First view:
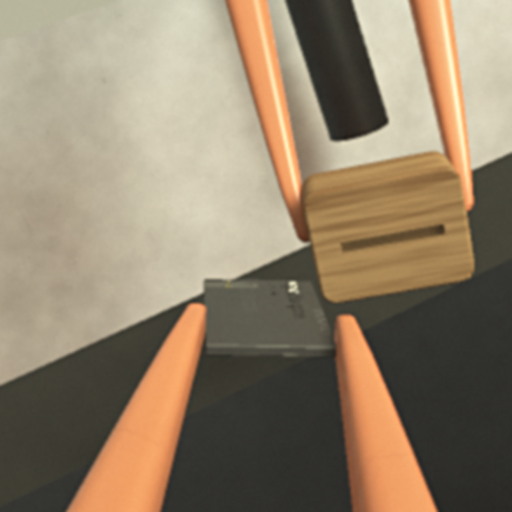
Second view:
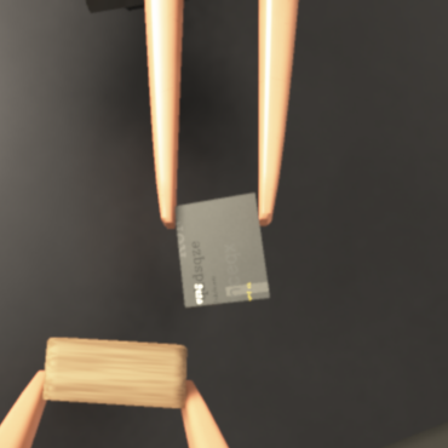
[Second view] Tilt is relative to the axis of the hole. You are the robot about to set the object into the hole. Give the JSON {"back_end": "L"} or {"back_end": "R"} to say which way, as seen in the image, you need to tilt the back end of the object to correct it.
{"back_end": "R"}
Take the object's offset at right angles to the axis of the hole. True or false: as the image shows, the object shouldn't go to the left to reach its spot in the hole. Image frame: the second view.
False
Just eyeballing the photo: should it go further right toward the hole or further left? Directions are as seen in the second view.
It should go further left.
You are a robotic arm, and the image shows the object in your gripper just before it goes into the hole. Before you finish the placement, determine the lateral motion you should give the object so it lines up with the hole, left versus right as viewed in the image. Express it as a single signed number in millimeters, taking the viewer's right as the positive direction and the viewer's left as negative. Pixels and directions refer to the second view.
-32.0 mm
